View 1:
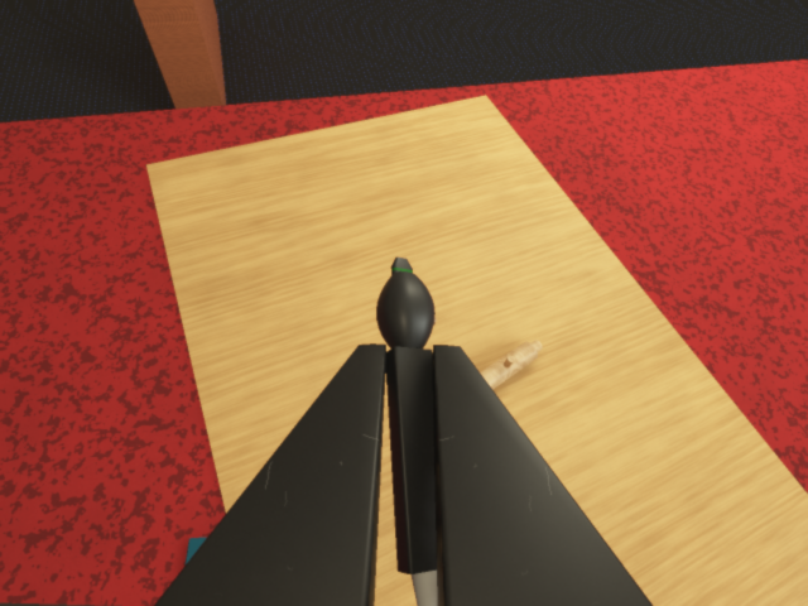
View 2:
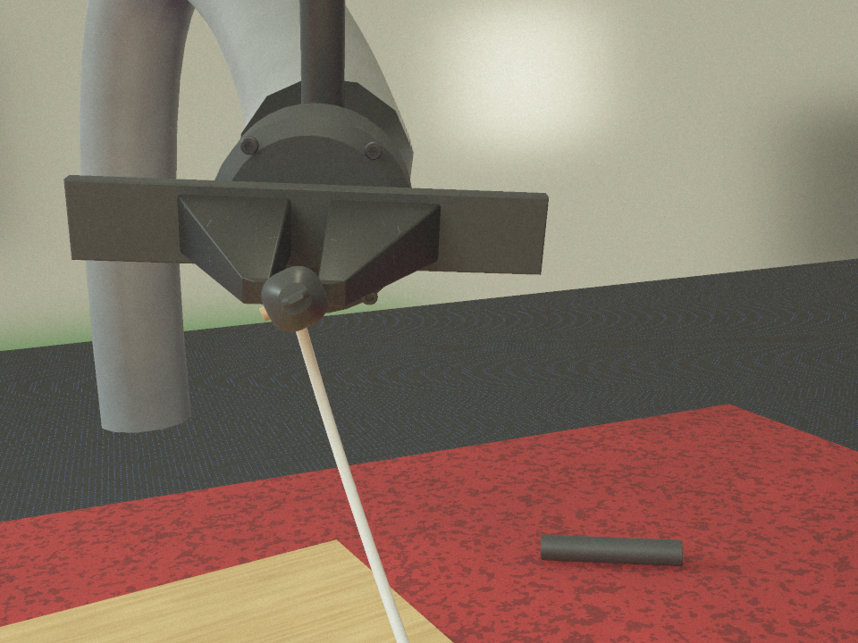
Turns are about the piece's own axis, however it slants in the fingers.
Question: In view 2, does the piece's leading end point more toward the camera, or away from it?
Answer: Toward

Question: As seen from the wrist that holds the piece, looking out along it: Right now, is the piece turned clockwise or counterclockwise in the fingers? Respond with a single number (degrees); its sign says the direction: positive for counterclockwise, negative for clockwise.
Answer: -28.3
